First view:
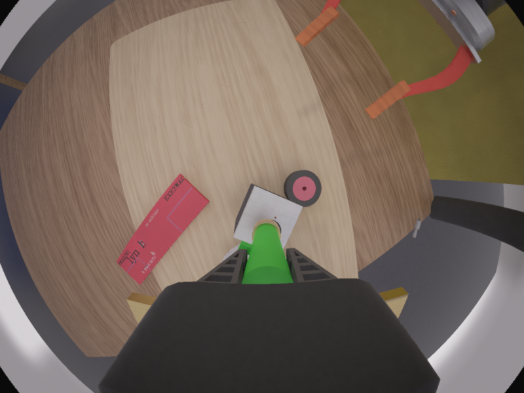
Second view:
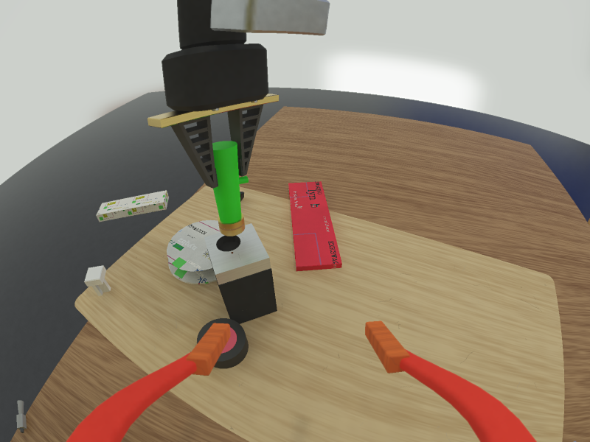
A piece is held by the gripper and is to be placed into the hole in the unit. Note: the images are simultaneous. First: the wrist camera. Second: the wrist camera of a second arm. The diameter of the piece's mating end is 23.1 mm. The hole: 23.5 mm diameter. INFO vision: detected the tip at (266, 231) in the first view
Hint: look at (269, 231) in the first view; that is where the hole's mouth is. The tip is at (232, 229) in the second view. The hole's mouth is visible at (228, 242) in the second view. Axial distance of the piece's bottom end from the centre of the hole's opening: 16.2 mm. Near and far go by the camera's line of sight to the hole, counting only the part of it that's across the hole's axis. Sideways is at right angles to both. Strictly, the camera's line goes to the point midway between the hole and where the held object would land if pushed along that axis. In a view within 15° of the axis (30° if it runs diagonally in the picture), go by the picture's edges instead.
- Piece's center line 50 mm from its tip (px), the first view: (266, 260)
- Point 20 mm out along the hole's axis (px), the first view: (272, 237)
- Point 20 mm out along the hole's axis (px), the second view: (224, 226)
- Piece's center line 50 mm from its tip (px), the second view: (224, 177)
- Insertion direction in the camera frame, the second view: [0.03, 0.78, 0.63]
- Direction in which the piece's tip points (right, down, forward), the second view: [0.03, 0.86, 0.51]
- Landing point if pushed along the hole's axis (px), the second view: (235, 242)
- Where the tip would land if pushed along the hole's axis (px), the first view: (264, 226)
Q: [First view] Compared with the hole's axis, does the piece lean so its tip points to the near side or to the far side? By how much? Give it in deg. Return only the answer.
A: Near side, 3°
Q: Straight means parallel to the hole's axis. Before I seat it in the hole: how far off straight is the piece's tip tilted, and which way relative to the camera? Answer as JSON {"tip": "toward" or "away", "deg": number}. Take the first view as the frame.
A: {"tip": "toward", "deg": 3}
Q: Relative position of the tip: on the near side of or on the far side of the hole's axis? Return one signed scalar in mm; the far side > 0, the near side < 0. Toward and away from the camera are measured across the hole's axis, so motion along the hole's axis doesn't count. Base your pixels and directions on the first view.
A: -6.4
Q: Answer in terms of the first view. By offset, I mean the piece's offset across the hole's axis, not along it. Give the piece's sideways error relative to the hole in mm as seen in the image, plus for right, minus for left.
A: -2.2 mm
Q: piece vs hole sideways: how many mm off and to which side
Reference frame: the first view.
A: 2.2 mm, left
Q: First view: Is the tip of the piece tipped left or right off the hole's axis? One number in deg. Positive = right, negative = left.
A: +8
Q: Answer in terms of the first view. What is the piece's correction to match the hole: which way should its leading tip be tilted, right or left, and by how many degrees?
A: Left, 8 degrees
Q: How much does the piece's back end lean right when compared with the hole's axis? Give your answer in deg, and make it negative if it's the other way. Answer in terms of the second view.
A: +3
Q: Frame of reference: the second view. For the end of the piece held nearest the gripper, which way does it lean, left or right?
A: right
